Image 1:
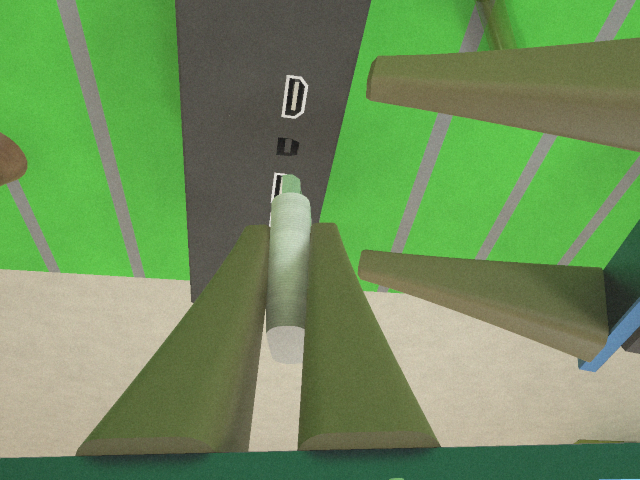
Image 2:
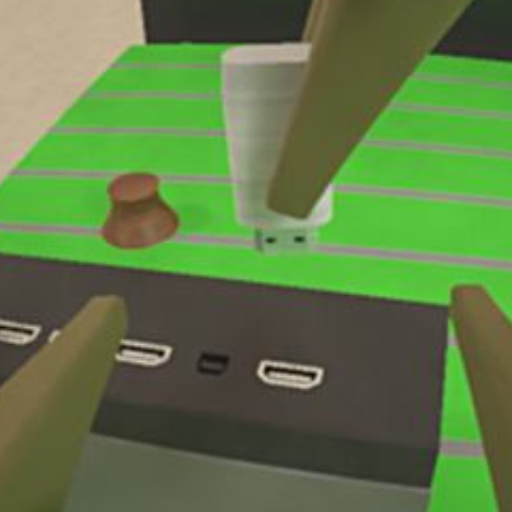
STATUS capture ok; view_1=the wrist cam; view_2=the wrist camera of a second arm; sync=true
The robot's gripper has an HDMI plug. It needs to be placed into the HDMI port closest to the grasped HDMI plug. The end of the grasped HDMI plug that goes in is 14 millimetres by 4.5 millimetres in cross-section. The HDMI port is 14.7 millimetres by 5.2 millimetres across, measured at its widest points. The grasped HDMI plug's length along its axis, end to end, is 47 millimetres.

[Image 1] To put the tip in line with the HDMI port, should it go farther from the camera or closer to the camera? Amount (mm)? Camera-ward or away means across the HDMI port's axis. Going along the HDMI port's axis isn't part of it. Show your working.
Image 1: tip at [293, 191], HDMI port at [295, 98]
Image 2: tip at [286, 248], HDMI port at [289, 375]
Let g be the gap along the axis, d the offset away from image 1's camera, and s the offset to the right in image 1
s ≈ 0.7 mm
In image 1 it looks 25.0 mm out along the axis: 0.6 g + 0.8 d = 25.0
In image 2 it looks 0.5 mm across the axis (right is positive): -0.99 d - 0.16 s = 0.5
Solving: g = 42.5 mm, d = -0.6 mm
Answer: farther, 0.6 mm
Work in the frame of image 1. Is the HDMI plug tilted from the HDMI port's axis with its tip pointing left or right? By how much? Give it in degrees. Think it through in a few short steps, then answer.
Tip at [293, 191]
30 mm back along its center line: [291, 283]
If it were straight, that would be at [289, 281]
The difference has a component of 2.0 px right
At about 4.12 px/mm, that's 2.0 / 4.12 = 0.5 mm
Its back end leans asin(0.5 / 30) = 1° that way, so its tip points left
Answer: left, 1 deg
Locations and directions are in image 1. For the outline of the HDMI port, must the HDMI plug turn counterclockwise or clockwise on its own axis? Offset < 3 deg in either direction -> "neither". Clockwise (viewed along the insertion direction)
clockwise
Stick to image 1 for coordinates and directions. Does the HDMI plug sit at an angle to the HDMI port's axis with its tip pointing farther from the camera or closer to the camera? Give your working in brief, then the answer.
Tip at [293, 191]
30 mm back along its center line: [291, 283]
If it were straight, that would be at [289, 281]
The difference has a component of 2.0 px farther from the camera
At about 2.32 px/mm, that's 2.0 / 2.32 = 0.9 mm
Its back end leans asin(0.9 / 30) = 2° that way, so its tip points closer to the camera
Answer: closer
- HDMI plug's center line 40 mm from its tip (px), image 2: [275, 85]
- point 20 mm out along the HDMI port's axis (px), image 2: [287, 320]
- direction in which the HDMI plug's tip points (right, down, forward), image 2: [0.03, 0.73, 0.68]
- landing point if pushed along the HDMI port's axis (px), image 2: [291, 377]
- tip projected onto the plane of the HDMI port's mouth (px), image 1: [297, 96]
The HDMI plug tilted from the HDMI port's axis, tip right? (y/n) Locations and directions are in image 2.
yes
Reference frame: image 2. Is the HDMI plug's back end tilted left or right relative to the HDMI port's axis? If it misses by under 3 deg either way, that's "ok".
ok
